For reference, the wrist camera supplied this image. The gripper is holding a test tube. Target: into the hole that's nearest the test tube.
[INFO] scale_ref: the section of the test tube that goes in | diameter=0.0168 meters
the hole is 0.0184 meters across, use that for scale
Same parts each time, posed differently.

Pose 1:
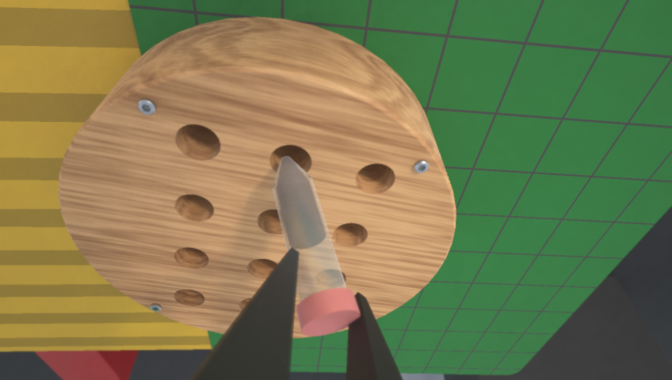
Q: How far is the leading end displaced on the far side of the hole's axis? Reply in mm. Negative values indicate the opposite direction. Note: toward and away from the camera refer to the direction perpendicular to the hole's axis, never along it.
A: -1.8
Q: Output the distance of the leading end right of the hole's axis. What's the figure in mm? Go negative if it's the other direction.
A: -2.4
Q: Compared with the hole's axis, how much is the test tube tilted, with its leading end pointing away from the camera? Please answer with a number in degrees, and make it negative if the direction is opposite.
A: -9
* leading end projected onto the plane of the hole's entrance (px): [285, 158]
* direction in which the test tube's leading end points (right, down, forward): [-0.28, -0.78, 0.56]

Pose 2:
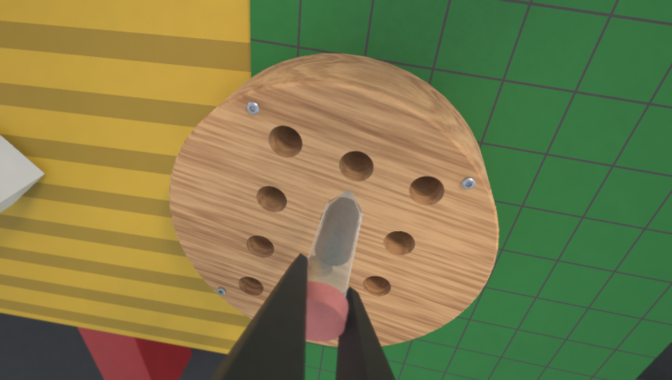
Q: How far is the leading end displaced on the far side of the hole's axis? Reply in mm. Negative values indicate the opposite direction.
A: 0.0
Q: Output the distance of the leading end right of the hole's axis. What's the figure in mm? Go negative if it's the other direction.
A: 0.0
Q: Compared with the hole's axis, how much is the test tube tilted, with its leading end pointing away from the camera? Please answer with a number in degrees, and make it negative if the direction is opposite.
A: 0
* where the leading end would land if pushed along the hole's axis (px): [356, 166]
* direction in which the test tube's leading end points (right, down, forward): [0.17, -0.55, 0.82]
